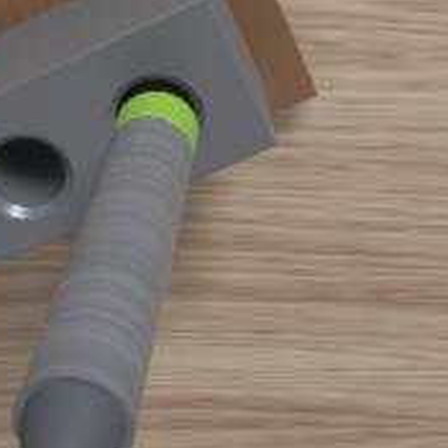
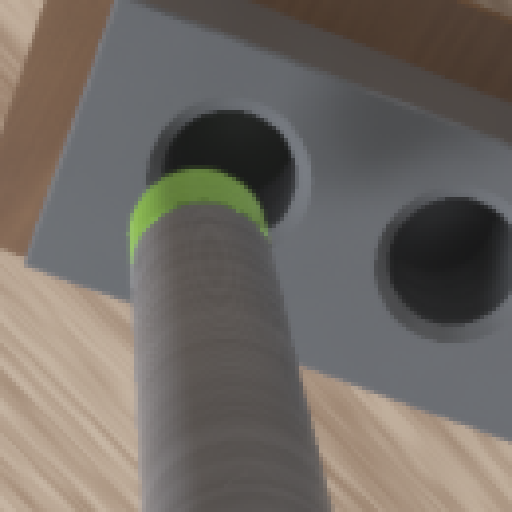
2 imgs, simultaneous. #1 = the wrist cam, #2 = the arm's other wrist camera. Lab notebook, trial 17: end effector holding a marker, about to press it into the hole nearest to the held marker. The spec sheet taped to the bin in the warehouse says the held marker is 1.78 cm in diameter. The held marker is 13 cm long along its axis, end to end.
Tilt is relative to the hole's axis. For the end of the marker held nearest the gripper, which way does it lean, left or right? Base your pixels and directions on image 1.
left
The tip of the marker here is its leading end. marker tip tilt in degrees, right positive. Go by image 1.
8
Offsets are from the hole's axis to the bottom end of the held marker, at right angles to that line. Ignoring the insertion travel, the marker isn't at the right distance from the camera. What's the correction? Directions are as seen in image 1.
Move it farther from the camera.
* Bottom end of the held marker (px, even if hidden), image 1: (157, 128)
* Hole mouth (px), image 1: (155, 120)
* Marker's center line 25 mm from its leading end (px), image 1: (142, 182)
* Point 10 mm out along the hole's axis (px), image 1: (156, 140)
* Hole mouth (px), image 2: (229, 180)
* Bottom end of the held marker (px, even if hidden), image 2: (197, 231)
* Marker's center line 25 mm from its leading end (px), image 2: (208, 309)
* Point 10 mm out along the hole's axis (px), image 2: (227, 198)
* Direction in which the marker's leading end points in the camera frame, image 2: [-0.09, -0.45, 0.89]
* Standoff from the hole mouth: 14.4 mm
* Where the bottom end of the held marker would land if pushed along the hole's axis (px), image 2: (201, 204)
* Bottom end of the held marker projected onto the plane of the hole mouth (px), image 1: (156, 99)
